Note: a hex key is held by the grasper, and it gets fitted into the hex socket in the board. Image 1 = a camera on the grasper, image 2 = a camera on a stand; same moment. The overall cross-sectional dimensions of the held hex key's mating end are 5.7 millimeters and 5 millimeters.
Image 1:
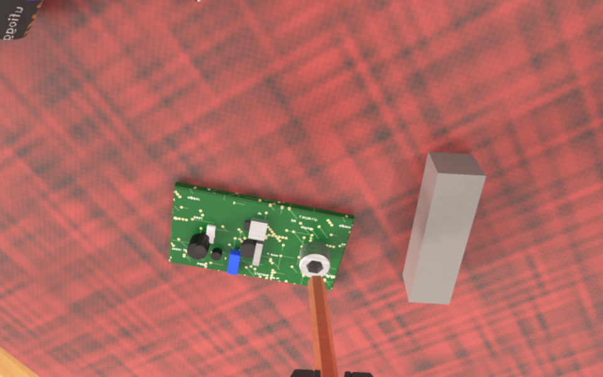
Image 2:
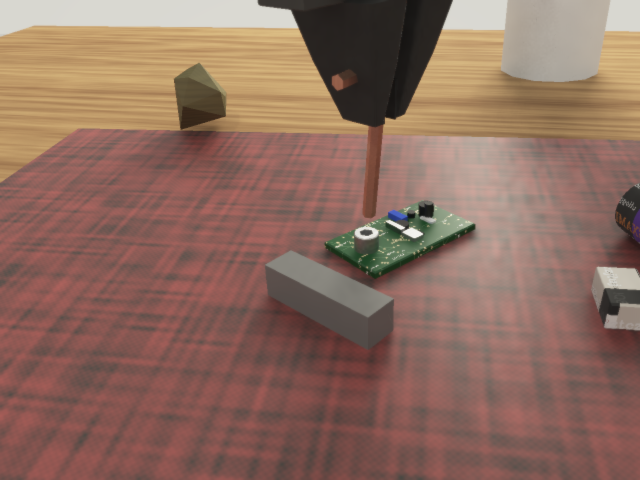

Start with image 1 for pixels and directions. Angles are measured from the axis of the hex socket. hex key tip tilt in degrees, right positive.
-4

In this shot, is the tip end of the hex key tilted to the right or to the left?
It's tilted to the left.

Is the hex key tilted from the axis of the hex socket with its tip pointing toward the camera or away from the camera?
Away

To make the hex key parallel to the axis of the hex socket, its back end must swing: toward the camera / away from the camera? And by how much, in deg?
Away, 8°

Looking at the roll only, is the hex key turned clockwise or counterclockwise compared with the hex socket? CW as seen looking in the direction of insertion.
Counterclockwise

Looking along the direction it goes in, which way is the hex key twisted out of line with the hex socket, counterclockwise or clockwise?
It's twisted 9° counterclockwise out of line.

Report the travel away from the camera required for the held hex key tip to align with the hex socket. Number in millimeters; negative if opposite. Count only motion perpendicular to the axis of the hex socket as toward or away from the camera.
1.7

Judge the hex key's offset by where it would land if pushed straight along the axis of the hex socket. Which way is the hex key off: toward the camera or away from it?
Toward the camera, 1.7 mm.
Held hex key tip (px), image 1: (315, 281)
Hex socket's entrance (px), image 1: (314, 267)
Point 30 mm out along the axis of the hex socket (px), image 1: (314, 332)
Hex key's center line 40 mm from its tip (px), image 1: (326, 370)
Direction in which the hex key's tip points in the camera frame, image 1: [-0.04, -0.39, 0.92]
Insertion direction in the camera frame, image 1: [0.03, -0.51, 0.86]
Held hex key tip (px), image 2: (368, 215)
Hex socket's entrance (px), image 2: (366, 232)
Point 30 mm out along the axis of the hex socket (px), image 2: (365, 169)
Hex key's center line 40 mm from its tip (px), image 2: (375, 131)
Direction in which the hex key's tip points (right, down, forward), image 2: [-0.02, 0.78, 0.62]
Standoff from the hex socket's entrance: 9.3 mm
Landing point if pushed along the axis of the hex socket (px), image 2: (368, 234)
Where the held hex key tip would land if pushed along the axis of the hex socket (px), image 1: (316, 263)
